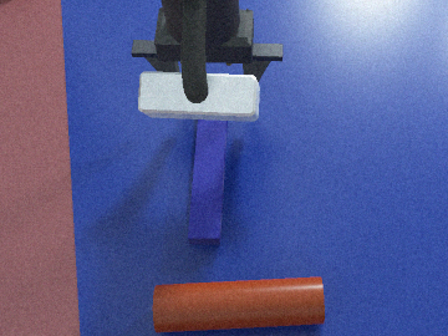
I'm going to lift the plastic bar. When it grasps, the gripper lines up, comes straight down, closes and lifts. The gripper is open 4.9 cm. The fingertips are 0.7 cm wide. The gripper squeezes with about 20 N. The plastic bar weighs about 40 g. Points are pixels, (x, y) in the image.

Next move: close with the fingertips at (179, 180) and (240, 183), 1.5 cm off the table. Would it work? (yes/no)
no
